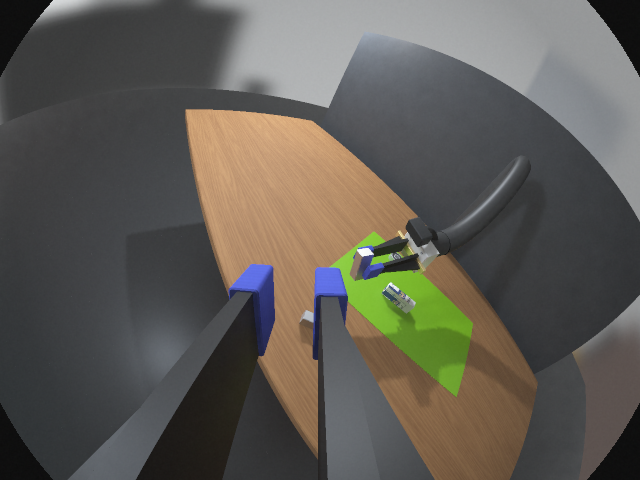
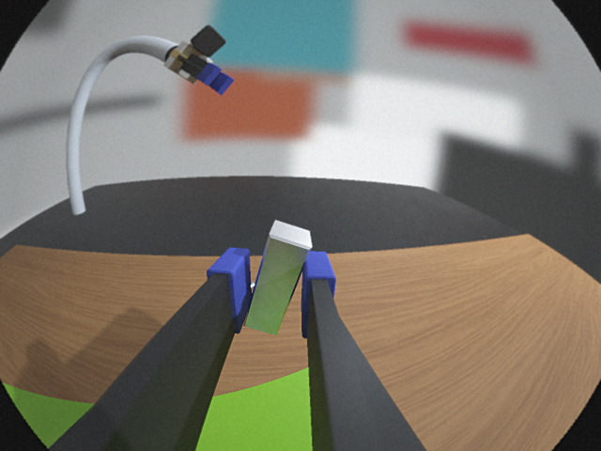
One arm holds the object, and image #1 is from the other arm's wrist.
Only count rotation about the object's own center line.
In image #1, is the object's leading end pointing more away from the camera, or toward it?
toward
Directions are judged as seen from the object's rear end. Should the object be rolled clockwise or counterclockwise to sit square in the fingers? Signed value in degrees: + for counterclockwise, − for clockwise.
16
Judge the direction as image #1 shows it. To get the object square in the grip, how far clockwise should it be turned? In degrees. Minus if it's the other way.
16
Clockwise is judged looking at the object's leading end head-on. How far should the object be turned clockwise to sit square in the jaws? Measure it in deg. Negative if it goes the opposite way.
16
